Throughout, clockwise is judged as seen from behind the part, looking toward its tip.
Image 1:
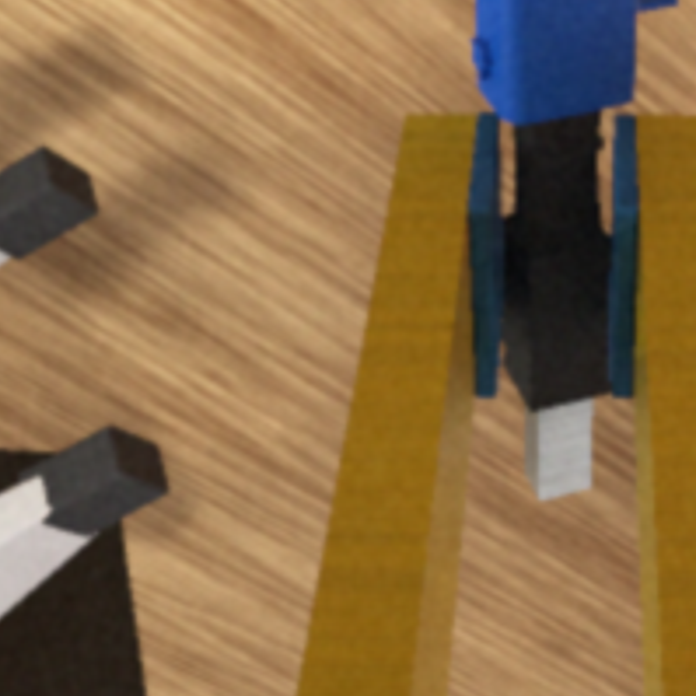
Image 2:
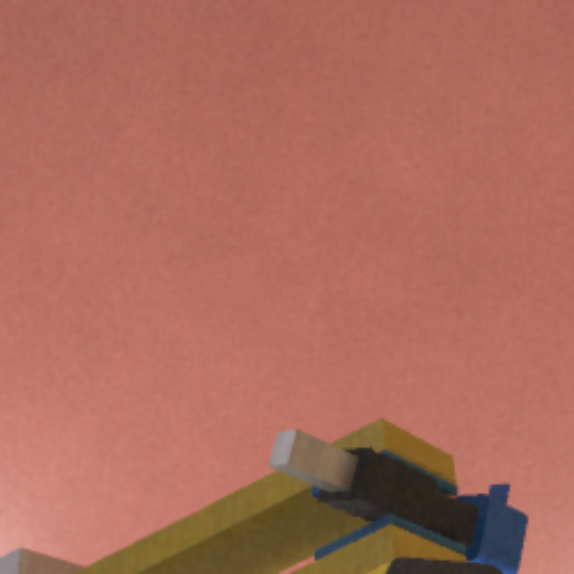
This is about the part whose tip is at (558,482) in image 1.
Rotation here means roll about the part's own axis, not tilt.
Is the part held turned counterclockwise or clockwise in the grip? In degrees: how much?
Counterclockwise, 22°
